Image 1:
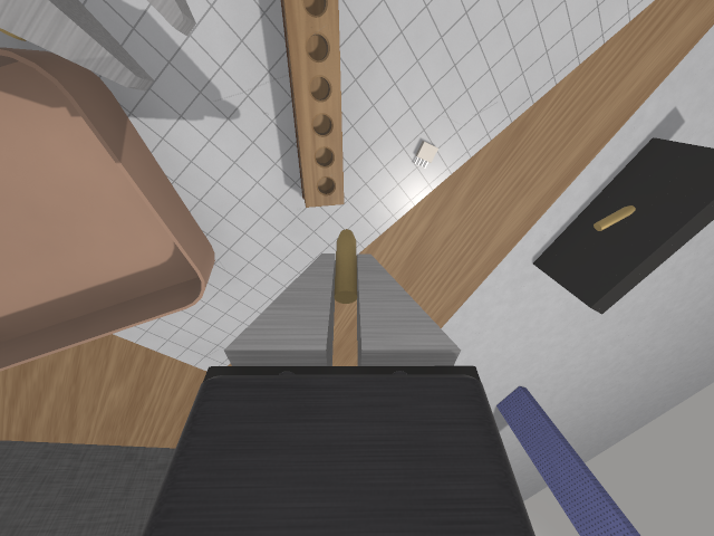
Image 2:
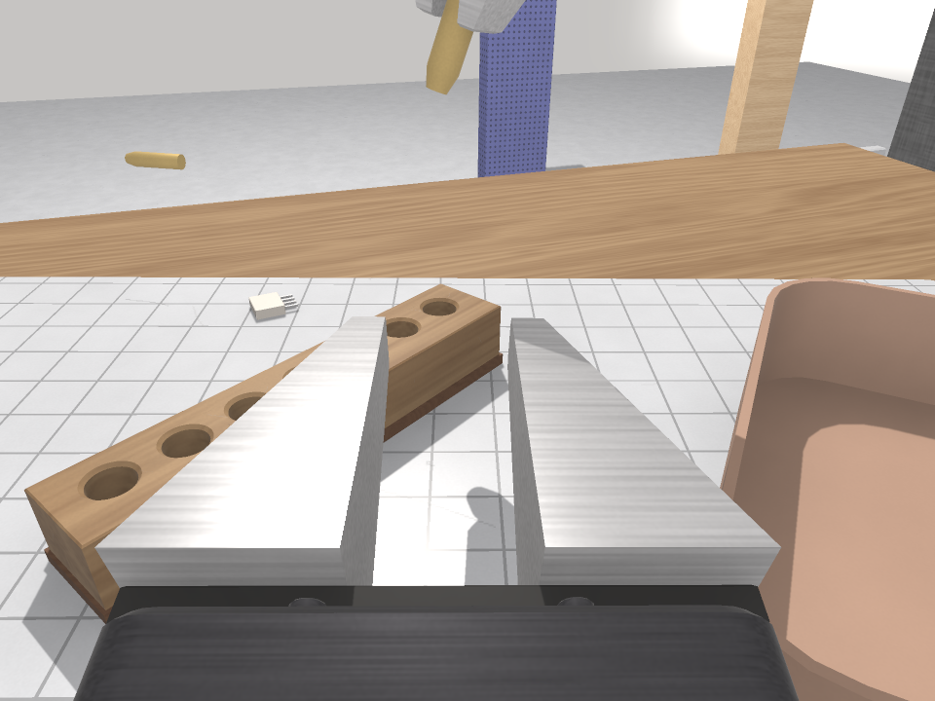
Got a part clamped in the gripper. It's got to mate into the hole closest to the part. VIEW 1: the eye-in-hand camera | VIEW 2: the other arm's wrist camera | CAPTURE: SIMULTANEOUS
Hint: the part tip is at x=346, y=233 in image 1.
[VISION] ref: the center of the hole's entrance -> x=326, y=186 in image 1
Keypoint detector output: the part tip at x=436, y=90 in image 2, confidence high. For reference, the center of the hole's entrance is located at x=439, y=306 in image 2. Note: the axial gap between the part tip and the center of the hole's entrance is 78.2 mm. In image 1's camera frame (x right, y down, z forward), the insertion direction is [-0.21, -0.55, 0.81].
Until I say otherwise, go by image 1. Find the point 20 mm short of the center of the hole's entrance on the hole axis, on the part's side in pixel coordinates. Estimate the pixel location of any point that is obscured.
x=329, y=195
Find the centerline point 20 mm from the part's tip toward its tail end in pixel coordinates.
x=346, y=261
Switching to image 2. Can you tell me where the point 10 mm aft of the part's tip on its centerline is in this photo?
x=446, y=59
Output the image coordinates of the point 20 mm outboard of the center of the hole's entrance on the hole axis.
x=438, y=258
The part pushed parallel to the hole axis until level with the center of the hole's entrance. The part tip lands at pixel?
x=439, y=304
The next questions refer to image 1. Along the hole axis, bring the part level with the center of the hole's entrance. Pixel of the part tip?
x=328, y=188
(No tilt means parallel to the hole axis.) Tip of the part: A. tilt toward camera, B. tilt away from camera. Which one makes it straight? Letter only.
B
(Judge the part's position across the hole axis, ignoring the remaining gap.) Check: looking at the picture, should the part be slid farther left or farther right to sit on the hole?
Farther left
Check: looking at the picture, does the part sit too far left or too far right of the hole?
Too far right
